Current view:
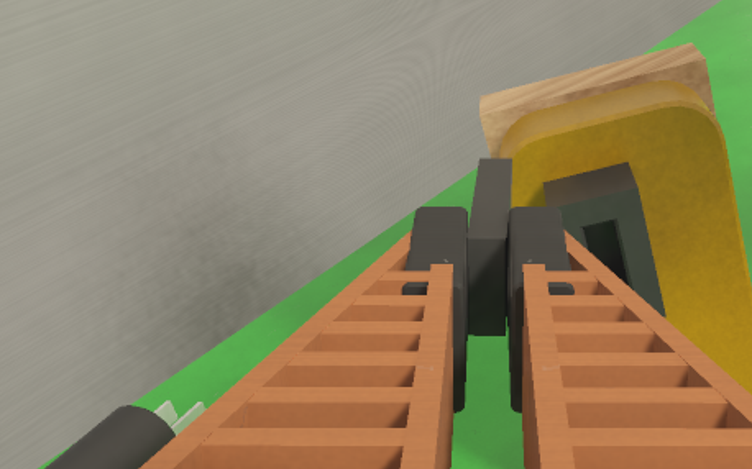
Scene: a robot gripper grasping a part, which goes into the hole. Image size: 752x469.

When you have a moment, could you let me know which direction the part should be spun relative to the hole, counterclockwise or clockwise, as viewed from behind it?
Counterclockwise
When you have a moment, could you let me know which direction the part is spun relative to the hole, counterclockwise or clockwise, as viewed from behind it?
Clockwise
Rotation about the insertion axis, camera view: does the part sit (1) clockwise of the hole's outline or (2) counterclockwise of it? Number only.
1
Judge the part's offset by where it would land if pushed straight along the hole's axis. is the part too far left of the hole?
yes
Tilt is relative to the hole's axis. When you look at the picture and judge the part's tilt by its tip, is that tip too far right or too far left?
The tip is too far right.
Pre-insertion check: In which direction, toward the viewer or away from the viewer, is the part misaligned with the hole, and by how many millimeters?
Toward the viewer, 19.8 mm
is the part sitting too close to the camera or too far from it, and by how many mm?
too close to the camera, 19.8 mm
